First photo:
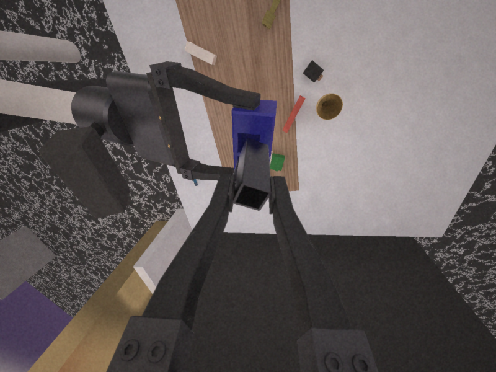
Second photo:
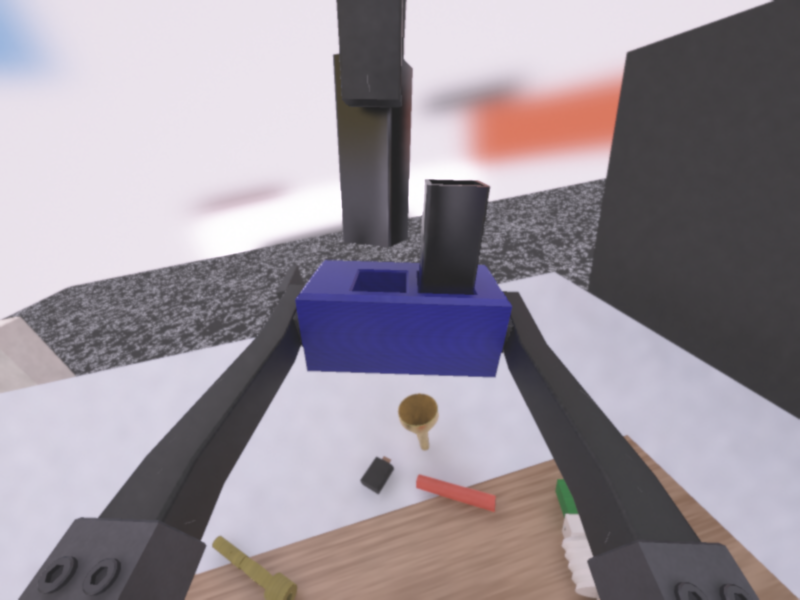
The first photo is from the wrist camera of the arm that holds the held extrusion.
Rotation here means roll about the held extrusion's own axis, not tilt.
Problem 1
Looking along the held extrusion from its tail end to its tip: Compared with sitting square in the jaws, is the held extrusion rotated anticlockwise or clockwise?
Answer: clockwise

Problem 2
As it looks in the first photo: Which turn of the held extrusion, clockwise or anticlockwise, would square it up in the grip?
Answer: anticlockwise
